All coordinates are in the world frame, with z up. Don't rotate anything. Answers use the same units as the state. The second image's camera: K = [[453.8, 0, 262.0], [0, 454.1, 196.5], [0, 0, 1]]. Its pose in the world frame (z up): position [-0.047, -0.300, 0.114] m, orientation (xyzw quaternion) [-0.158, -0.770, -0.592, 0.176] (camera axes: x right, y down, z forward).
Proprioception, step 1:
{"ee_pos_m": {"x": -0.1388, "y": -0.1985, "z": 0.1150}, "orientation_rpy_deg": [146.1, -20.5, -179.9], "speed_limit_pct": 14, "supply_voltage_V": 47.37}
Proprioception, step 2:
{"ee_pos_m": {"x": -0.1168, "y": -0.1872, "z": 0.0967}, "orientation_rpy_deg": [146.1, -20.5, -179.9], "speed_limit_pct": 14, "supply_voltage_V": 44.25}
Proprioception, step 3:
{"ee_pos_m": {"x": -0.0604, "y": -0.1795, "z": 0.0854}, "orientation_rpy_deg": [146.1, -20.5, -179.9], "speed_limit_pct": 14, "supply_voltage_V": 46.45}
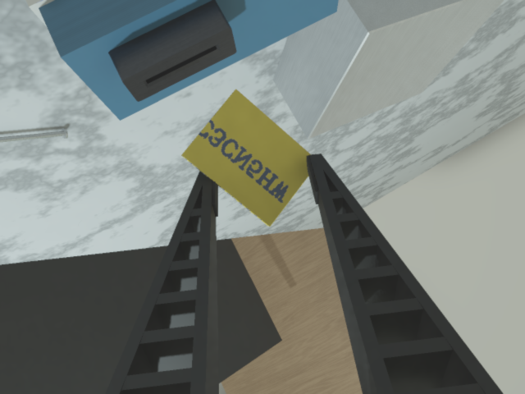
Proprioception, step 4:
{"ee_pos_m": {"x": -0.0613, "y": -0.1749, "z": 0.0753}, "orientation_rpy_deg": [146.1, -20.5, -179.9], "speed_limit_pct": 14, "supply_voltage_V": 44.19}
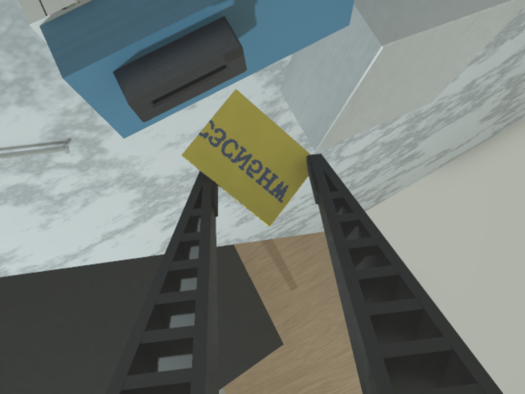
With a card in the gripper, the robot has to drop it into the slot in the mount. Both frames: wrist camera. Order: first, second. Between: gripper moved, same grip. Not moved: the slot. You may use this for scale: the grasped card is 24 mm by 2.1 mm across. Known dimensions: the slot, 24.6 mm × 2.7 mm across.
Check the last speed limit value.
14%
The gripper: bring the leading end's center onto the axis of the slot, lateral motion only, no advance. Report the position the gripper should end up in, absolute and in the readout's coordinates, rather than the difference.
{"x": -0.0619, "y": -0.1686, "z": 0.0753}
